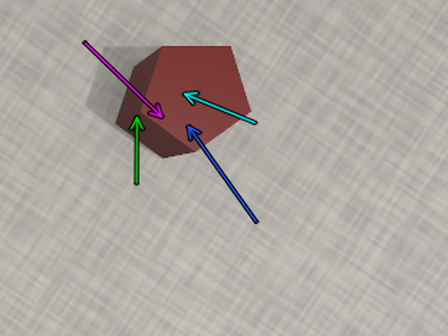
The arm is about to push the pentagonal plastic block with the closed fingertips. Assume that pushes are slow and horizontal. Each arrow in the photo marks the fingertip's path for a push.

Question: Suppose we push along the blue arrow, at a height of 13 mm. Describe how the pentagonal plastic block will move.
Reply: It slides along with almost no turn.
